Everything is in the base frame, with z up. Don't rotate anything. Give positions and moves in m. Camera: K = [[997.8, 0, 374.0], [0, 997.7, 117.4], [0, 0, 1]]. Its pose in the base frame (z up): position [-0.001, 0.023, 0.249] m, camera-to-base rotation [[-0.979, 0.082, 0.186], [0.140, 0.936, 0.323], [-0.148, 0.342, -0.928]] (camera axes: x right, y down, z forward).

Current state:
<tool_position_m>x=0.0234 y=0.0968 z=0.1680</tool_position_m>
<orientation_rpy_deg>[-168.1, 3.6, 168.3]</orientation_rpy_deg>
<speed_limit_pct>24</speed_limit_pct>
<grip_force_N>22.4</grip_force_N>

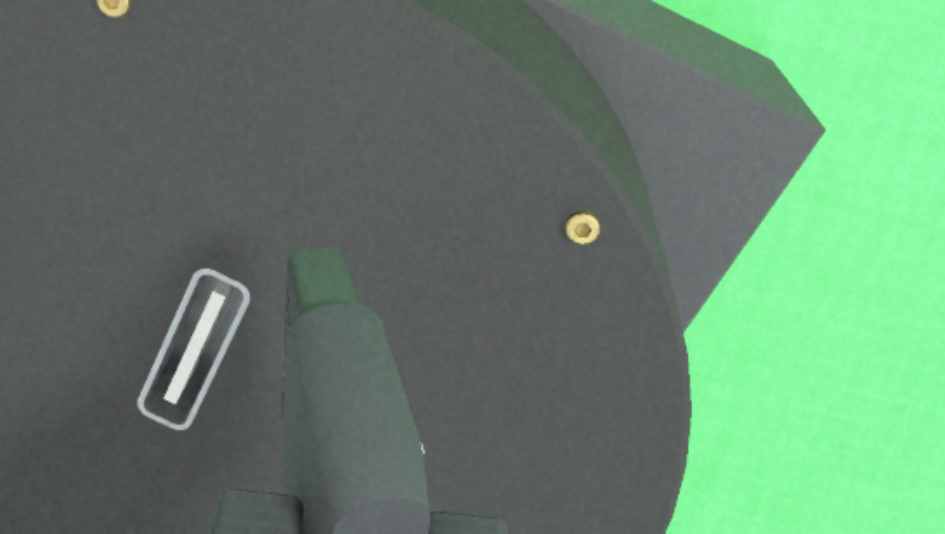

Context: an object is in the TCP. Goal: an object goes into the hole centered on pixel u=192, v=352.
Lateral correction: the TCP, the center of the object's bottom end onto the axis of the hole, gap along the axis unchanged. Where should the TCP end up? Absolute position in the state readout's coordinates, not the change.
x=0.0503 y=0.1125 z=0.1680
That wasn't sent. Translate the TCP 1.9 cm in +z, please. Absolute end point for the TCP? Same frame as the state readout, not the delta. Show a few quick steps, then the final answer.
Now at x=0.0234 y=0.0968 z=0.1680
Move by x=0.0000 y=0.0000 z=0.0190
x: 0.0234 + 0.0000 = 0.0234
y: 0.0968 + 0.0000 = 0.0968
z: 0.1680 + 0.0190 = 0.1870
Final answer: x=0.0234 y=0.0968 z=0.1870
